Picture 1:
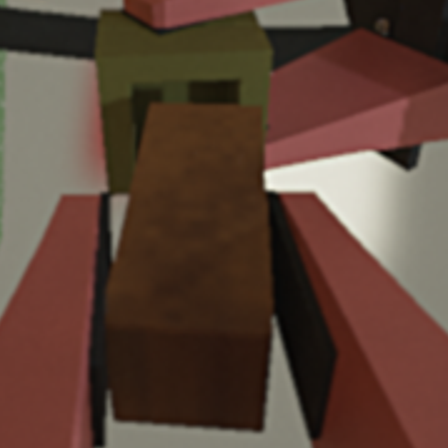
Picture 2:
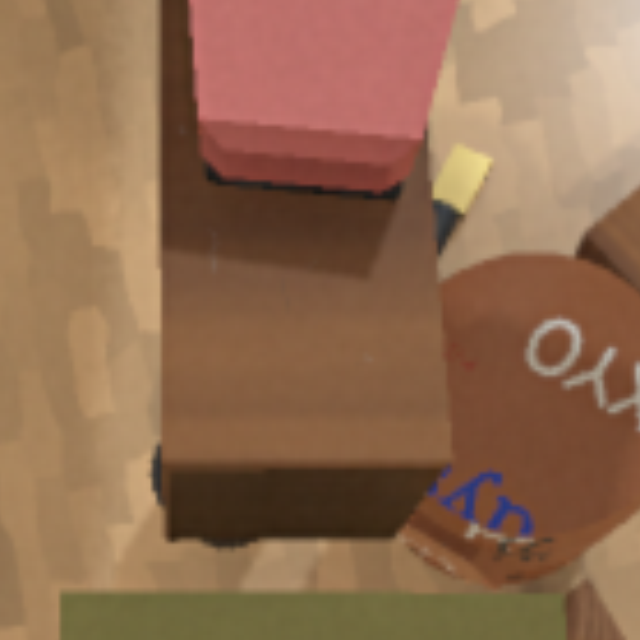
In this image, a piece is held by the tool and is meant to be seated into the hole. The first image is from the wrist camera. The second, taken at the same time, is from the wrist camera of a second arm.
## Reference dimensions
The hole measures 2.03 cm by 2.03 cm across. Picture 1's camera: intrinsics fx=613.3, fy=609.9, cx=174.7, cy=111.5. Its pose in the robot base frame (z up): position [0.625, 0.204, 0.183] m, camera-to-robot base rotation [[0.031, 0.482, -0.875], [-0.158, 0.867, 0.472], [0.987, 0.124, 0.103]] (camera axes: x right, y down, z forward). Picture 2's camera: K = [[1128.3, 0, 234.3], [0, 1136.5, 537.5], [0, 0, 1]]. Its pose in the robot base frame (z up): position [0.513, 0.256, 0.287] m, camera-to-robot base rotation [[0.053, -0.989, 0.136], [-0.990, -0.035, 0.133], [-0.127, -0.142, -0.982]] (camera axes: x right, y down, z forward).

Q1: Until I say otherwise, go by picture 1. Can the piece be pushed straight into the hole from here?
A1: No. Swing the piece's back end 9° right, pivoting on its tip. Move the piece 3 mm left and 1 mm to the near side. Then push it straight in.
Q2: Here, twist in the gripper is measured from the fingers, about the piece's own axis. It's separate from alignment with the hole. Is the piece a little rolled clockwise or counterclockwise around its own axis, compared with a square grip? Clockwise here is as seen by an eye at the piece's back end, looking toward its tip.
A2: Counterclockwise
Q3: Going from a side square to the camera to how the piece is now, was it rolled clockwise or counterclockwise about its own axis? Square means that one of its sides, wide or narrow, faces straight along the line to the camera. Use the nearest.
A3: Counterclockwise
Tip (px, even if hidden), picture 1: (205, 147)
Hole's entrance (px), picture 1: (184, 127)
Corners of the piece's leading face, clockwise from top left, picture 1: (153, 103), (259, 106), (254, 188), (157, 184)
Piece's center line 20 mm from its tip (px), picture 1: (199, 220)
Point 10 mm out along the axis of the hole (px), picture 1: (189, 157)
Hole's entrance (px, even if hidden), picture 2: (290, 602)
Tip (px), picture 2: (293, 508)
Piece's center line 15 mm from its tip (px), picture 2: (286, 327)
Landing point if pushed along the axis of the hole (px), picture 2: (293, 600)
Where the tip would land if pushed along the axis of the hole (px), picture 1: (202, 127)
